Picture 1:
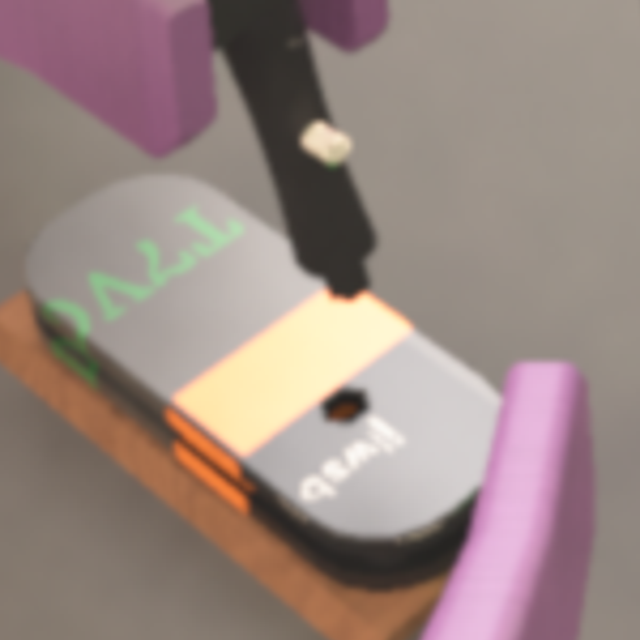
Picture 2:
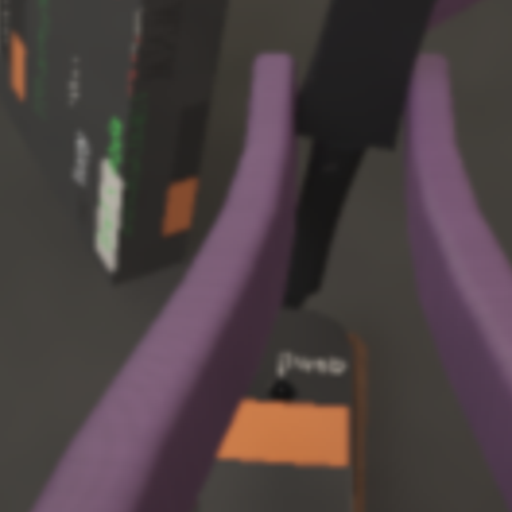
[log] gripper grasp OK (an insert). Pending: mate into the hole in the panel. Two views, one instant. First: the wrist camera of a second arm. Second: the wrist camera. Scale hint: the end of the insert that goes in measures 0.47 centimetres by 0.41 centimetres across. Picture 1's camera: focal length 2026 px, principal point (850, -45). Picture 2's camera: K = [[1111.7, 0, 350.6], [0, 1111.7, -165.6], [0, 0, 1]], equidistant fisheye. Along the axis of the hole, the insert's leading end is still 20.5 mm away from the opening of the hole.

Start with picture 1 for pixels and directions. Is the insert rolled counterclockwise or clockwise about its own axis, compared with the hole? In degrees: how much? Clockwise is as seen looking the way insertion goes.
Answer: Hard to tell from this view: probably between 5° clockwise and 24° counterclockwise. I'd look again from closer, or from another side.
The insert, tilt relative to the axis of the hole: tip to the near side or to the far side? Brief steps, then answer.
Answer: Tip at (348, 285)
30 mm back along its center line: (273, 66)
If it were straight, that would be at (313, 42)
The difference has a component of 15.6 px to the near side
At about 7.31 px/mm, that's 15.6 / 7.31 = 2.1 mm
Its rear end leans asin(2.1 / 30) = 4° that way, so its tip points to the far side
Final answer: Far side
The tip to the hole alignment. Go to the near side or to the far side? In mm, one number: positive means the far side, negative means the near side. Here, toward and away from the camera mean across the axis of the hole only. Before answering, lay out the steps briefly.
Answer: Picture 1: tip at (348, 285), hole at (345, 405)
Picture 2: tip at (291, 299), hole at (283, 390)
Let g be the gap along the axis, d the offset away from picture 1's camera, and s the offset to the right in picture 1
s ≈ 2.0 mm
In picture 1 it looks 11.0 mm out along the axis: 0.66 g + 0.75 d - 0.01 s = 11.0
In picture 2 it looks 14.5 mm out along the axis: 0.54 g - 0.69 d + 0.48 s = 14.5
Solving: g = 20.6 mm, d = -3.5 mm
Final answer: 3.5
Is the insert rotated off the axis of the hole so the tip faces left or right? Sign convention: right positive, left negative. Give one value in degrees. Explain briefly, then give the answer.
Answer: Tip at (348, 285)
30 mm back along its center line: (273, 66)
If it were straight, that would be at (313, 42)
The difference has a component of 43.4 px left
At about 12.08 px/mm, that's 43.4 / 12.08 = 3.6 mm
Its rear end leans asin(3.6 / 30) = 7° that way, so its tip points right
Final answer: 7
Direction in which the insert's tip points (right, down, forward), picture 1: [0.05, 0.73, 0.68]
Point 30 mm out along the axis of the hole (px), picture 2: (290, 281)
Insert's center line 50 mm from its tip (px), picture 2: (363, 63)
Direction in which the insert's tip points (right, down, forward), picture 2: [-0.21, 0.85, 0.47]
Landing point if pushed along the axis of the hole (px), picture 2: (286, 371)
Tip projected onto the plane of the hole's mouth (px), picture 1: (369, 427)
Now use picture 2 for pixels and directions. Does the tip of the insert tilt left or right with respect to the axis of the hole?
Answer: Left
